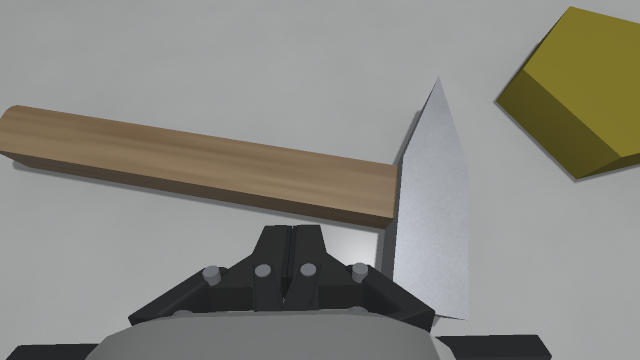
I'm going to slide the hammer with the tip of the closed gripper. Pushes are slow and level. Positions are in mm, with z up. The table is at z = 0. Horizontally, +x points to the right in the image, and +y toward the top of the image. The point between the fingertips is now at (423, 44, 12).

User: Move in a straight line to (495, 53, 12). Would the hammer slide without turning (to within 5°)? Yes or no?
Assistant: No

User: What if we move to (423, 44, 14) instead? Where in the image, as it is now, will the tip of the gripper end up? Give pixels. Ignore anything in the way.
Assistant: (291, 234)

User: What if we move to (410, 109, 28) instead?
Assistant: (264, 69)

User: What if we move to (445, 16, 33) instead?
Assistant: (363, 323)
